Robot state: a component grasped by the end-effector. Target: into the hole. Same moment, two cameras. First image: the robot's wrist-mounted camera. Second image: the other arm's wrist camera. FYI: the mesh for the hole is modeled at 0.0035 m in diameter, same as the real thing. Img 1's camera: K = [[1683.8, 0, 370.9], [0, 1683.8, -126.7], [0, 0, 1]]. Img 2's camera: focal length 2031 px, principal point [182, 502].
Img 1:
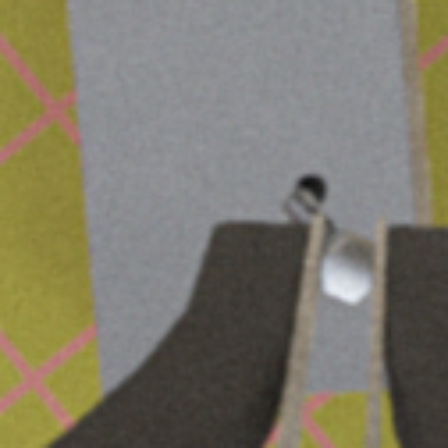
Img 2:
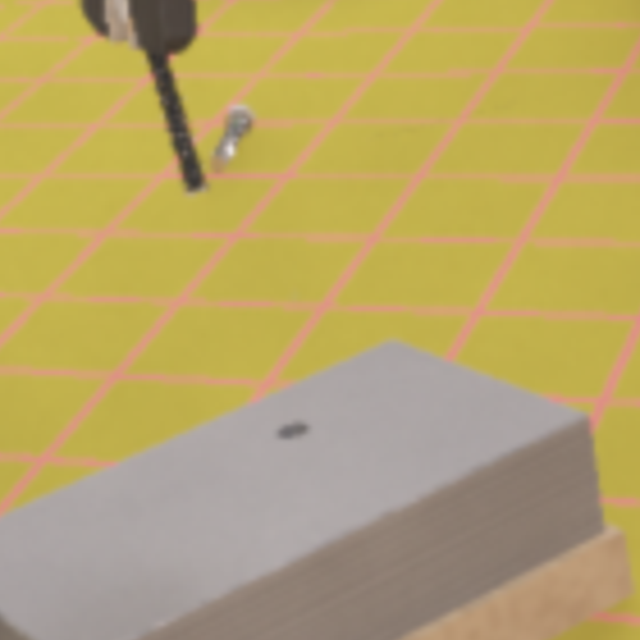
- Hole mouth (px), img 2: [292, 430]
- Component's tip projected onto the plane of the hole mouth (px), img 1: [315, 144]
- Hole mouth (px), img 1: [311, 190]
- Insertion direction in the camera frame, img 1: [0.02, -0.02, 1.00]
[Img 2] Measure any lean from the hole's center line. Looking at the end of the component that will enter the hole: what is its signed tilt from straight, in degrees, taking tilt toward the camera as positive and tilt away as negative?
14°
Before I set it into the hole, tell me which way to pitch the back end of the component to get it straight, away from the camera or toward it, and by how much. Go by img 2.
Toward the camera by 14°
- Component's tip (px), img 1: [297, 205]
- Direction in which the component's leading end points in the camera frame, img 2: [0.29, 0.93, 0.21]
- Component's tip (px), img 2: [197, 192]
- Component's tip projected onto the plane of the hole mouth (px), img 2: [252, 445]
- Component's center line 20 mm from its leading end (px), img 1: [347, 267]
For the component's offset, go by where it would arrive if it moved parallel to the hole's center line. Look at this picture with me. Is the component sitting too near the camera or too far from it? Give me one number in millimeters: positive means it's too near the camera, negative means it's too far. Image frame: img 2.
+2 mm
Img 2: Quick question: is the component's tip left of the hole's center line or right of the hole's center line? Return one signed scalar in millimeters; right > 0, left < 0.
-5
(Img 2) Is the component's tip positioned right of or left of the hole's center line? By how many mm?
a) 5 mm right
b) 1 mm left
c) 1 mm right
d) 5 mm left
d
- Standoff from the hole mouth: 29 mm
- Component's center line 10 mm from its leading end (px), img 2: [169, 96]
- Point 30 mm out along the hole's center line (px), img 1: [292, 263]
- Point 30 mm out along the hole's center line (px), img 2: [239, 170]
